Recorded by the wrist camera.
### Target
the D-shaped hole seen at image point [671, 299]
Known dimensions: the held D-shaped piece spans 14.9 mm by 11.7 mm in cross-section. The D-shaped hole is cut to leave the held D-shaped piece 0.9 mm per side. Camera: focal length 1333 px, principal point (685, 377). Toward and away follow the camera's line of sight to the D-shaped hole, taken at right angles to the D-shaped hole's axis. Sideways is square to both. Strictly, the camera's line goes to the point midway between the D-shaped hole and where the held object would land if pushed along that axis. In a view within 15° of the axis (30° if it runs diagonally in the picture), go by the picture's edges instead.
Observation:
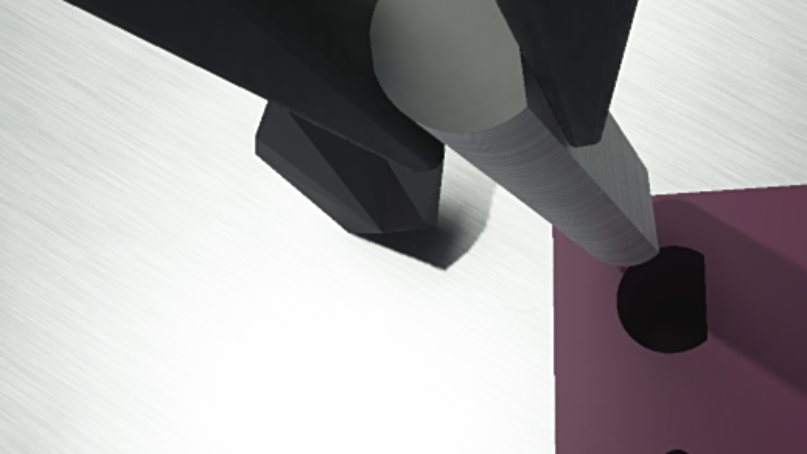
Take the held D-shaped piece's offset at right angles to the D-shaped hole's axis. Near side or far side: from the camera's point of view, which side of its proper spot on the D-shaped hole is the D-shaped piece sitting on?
Far side
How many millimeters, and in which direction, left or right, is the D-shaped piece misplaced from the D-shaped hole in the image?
1.5 mm, left
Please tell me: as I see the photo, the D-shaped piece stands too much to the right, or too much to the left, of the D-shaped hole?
Too much to the left
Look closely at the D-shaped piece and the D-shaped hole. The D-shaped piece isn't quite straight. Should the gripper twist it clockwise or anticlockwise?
clockwise
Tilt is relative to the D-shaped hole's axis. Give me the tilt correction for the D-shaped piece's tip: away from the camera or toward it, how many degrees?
Toward the camera, 11°
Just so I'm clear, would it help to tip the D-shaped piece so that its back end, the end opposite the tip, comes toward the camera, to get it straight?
No
